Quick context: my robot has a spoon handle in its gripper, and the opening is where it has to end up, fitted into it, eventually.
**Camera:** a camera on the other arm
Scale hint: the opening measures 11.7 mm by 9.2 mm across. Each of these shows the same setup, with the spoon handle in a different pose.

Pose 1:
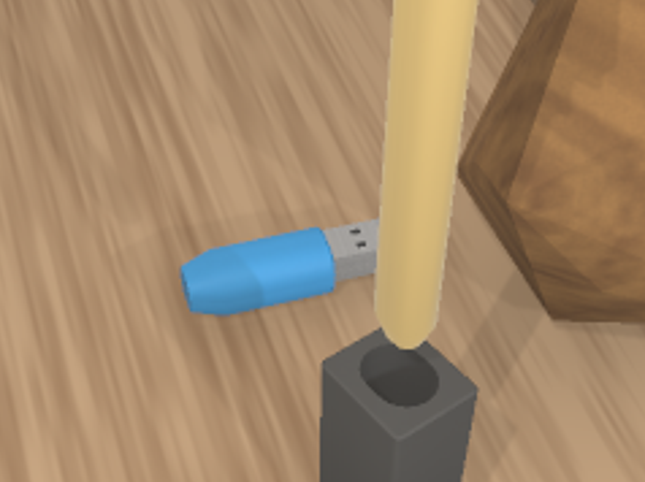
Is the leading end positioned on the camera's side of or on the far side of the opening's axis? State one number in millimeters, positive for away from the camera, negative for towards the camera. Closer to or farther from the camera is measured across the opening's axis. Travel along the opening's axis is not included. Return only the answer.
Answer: 0.0
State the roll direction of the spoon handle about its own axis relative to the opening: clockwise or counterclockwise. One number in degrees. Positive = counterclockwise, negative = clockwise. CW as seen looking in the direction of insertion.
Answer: 0
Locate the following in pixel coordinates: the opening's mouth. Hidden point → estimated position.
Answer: (399, 374)
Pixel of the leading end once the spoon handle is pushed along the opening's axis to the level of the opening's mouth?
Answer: (399, 374)
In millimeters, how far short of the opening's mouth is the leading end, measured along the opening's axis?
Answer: 8.1 mm

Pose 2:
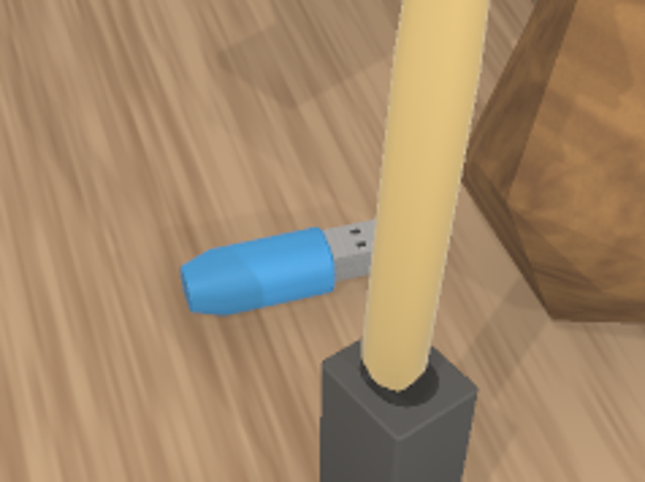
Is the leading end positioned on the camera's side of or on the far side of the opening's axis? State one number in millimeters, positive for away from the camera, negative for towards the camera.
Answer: -1.1
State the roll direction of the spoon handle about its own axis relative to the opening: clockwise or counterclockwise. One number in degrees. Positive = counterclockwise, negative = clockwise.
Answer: 24
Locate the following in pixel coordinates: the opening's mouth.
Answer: (399, 374)
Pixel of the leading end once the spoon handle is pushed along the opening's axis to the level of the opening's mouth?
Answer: (390, 380)
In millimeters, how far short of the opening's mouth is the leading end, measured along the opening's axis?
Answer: 0.7 mm

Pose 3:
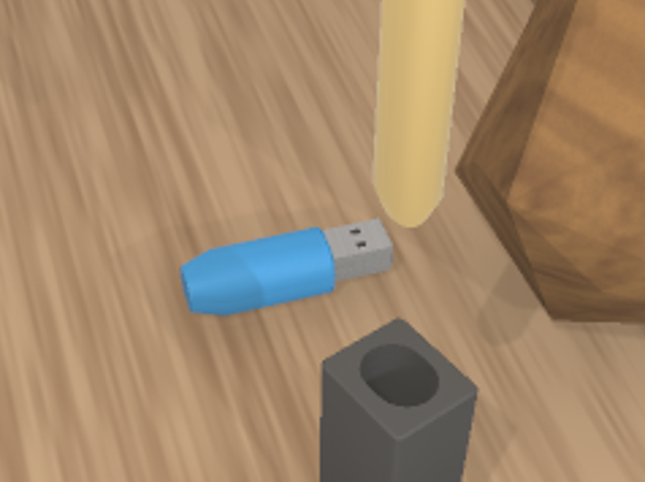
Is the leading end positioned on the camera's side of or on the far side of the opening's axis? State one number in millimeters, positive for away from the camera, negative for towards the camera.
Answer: 1.3
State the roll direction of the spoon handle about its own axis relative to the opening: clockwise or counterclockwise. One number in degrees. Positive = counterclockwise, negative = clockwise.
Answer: 0
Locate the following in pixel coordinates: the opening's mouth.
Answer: (399, 374)
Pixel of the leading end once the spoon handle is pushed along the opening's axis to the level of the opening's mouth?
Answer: (391, 367)
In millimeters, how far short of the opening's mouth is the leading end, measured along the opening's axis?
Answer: 27.8 mm

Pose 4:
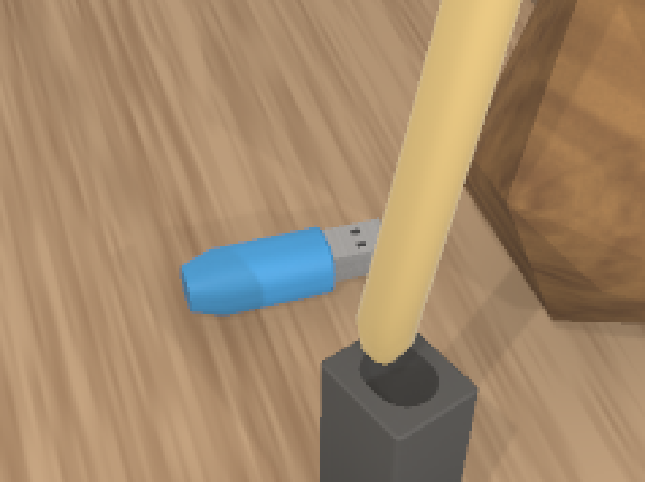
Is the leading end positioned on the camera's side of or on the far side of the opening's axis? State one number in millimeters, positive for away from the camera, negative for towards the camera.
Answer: 3.5
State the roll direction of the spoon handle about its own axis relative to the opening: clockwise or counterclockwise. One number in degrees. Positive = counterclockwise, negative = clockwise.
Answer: -2
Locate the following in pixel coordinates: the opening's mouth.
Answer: (399, 374)
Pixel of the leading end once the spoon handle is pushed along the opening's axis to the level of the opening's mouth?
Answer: (378, 353)
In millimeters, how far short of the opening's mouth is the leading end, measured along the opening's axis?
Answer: 0.6 mm

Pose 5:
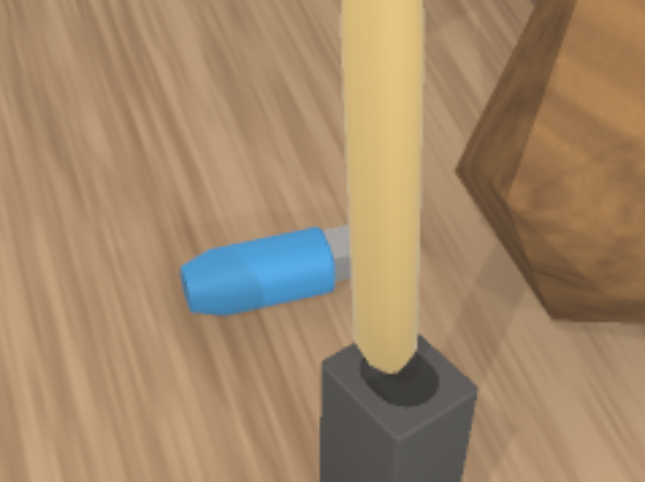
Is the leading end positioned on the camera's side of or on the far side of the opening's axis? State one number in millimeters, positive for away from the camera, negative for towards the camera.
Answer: 2.2
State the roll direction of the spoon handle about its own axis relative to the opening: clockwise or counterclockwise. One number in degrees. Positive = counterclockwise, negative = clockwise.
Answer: 16
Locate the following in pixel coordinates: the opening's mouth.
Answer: (399, 374)
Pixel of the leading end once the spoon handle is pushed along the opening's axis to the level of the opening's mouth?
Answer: (385, 361)
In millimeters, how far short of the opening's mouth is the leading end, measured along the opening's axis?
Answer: 0.3 mm

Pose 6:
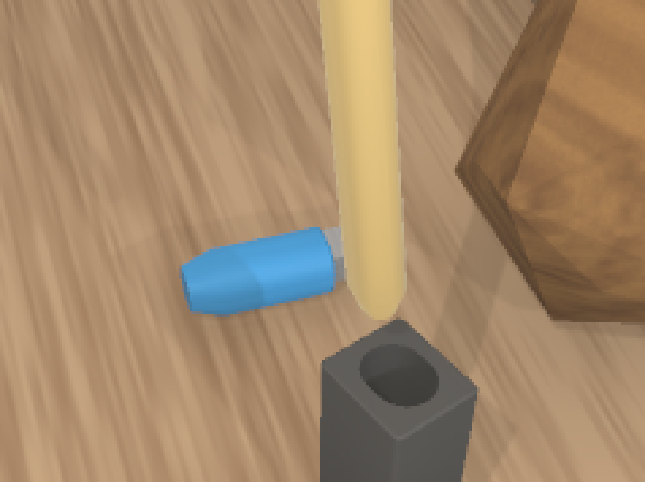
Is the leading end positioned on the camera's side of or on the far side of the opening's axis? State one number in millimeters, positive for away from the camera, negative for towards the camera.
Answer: 4.3
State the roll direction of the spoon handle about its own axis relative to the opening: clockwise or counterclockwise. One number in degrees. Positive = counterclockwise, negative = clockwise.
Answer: -6
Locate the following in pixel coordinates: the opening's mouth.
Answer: (399, 374)
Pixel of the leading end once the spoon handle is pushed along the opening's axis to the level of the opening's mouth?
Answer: (375, 349)
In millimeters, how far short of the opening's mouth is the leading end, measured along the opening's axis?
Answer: 8.3 mm

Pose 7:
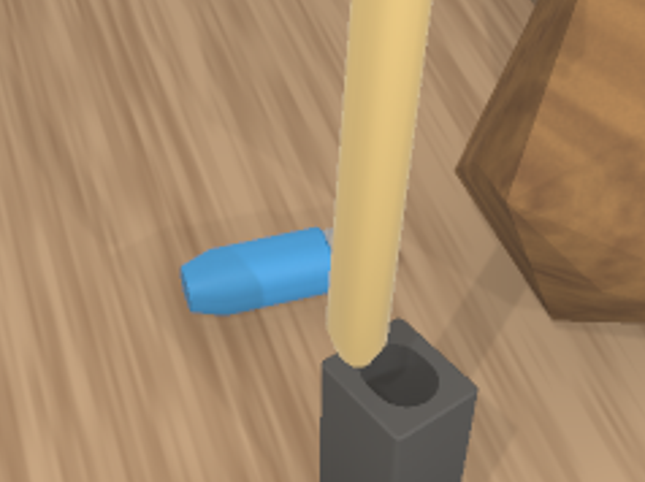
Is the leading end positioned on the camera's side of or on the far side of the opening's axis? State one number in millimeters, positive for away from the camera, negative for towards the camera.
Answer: -0.9
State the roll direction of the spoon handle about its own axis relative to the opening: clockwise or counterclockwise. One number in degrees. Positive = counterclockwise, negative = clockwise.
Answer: -2
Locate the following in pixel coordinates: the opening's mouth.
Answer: (399, 374)
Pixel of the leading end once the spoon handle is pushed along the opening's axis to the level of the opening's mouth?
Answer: (353, 376)
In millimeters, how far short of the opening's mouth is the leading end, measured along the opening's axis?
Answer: 4.8 mm

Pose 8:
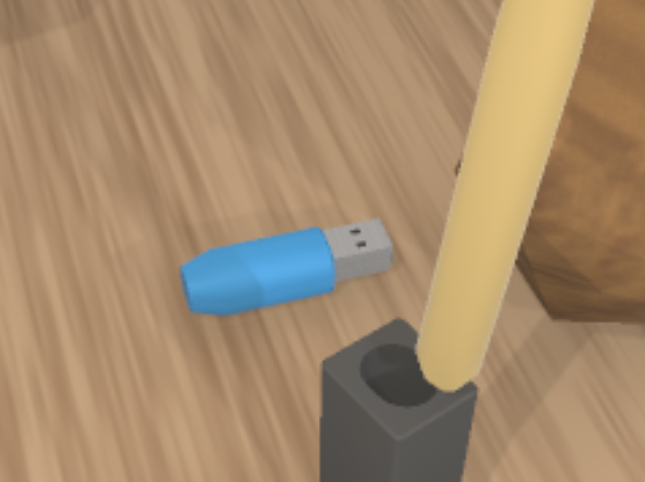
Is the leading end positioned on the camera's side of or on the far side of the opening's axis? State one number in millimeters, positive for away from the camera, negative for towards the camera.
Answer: -2.2
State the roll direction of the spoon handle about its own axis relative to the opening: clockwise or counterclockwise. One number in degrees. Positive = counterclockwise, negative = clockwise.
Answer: 16
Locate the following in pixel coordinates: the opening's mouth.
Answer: (399, 374)
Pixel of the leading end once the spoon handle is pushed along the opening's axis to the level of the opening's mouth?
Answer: (440, 391)
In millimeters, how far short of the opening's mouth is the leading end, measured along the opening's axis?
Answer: 3.0 mm
